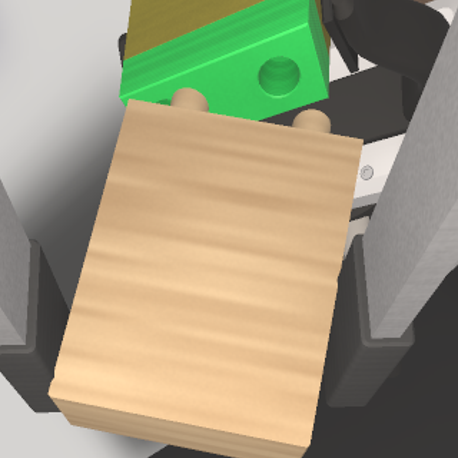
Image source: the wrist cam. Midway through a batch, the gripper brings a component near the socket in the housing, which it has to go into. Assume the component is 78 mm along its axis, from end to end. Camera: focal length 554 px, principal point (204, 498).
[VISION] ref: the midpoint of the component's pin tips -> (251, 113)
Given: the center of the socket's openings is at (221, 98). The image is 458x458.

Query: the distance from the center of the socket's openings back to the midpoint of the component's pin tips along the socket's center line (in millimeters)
7.3 mm
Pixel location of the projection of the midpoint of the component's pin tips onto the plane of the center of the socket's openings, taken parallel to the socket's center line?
(253, 86)
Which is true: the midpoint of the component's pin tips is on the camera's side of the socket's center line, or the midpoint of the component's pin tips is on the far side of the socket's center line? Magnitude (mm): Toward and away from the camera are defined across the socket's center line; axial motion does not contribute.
Camera's side, 3.6 mm
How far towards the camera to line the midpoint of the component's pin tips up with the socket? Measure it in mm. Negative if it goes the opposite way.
-3.6
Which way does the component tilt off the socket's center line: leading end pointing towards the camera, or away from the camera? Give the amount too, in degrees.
Towards, 0.6 degrees
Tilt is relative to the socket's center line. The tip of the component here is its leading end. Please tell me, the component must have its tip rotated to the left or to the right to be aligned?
To the left.
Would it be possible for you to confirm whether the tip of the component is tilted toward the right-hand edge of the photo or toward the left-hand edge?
It is tilted toward the right-hand edge.
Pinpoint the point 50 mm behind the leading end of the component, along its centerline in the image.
(206, 311)
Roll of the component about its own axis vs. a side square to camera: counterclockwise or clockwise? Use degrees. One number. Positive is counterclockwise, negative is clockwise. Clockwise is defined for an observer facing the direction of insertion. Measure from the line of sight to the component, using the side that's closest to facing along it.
+6.3
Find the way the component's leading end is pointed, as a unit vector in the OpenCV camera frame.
[0.20, -0.96, 0.19]
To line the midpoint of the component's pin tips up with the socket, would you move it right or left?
Left
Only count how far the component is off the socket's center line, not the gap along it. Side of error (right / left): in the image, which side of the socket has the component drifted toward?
Right
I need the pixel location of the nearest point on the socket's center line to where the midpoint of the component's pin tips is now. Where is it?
(219, 124)
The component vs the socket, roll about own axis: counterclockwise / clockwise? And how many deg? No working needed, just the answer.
Clockwise, 25.3 degrees
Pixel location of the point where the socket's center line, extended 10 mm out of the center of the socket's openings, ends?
(218, 134)
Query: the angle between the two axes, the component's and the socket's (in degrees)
7.3 degrees
